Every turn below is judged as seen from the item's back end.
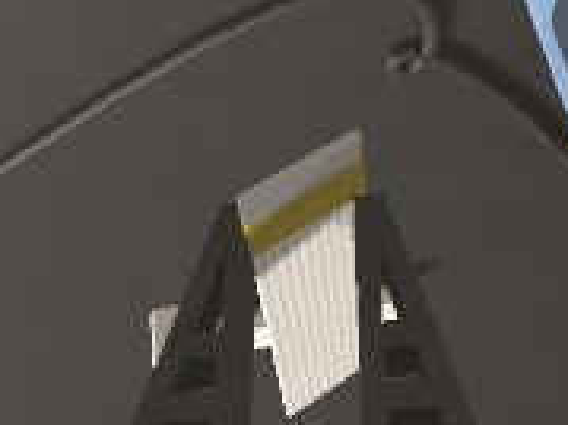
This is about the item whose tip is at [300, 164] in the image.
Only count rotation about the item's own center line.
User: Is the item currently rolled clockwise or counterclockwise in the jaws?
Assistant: clockwise
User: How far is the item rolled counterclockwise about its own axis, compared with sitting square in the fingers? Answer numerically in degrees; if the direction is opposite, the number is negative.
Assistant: -31
